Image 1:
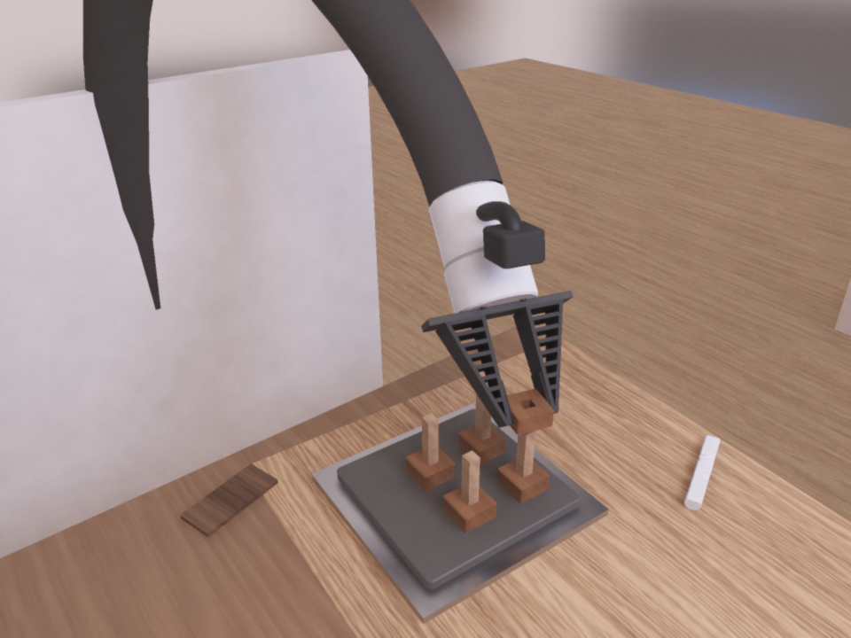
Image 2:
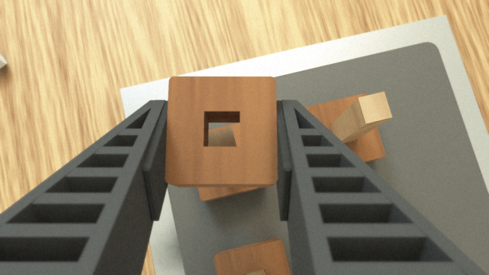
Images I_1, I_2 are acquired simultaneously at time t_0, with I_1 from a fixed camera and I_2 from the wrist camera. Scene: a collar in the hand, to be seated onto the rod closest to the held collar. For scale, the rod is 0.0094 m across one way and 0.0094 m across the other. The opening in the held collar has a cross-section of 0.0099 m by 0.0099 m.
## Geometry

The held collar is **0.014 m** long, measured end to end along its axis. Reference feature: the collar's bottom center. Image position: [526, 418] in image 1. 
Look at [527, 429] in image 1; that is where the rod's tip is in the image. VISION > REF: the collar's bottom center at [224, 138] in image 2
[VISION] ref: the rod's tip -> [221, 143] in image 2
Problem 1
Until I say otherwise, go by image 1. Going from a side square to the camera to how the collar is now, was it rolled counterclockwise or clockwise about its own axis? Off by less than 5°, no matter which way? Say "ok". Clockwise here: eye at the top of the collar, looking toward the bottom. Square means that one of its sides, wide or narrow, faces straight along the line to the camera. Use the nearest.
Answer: Counterclockwise
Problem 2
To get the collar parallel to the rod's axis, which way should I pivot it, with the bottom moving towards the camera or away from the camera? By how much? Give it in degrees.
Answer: 0°
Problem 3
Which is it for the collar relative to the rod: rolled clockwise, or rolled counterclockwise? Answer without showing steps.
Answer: Clockwise
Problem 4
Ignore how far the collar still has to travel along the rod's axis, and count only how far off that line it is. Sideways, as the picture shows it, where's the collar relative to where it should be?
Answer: Too far left
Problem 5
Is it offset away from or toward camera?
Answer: Toward
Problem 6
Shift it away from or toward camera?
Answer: Away
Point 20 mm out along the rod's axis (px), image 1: [528, 409]
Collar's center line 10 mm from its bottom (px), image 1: [526, 408]
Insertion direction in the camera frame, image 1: [0.01, 0.86, 0.51]
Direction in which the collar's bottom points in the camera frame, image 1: [0.01, 0.86, 0.51]
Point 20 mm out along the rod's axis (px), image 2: [217, 132]
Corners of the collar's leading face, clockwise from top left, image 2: [177, 91], [272, 91], [273, 187], [174, 187]
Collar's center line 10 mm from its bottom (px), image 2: [222, 131]
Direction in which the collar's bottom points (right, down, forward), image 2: [0.00, 0.18, 0.98]
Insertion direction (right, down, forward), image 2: [0.00, 0.18, 0.98]
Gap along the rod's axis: 10.9 mm
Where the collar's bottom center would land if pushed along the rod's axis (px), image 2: [225, 144]
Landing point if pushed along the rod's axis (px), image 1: [525, 430]
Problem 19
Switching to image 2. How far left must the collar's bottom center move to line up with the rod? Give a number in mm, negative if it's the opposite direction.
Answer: 1.5
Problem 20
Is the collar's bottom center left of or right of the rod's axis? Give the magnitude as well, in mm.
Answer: 1.5 mm right
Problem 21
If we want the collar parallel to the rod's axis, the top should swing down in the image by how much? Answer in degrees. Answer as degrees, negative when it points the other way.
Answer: 0
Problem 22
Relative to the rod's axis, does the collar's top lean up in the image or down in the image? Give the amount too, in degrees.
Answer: 0°
